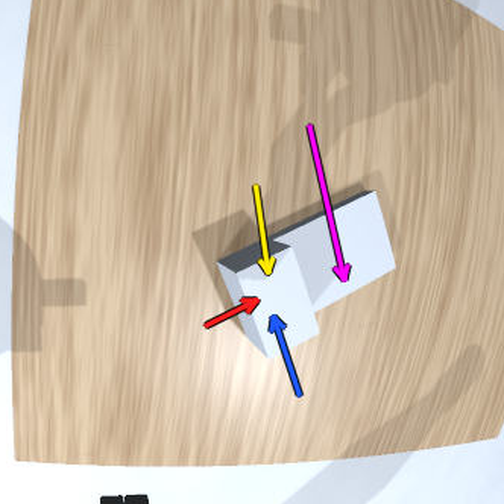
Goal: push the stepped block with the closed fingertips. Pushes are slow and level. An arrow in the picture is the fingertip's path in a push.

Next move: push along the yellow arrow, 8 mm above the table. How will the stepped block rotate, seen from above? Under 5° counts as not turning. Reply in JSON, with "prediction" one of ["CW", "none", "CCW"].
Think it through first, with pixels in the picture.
The push goes from [256, 186] to [268, 272].
In the picture, it goes mostly down.
The center of mass is at [298, 276].
The push's line passes left of the center of mass.
Pushing down, left of the center of mass, turns it counterclockwise.
Answer: {"prediction": "CCW"}
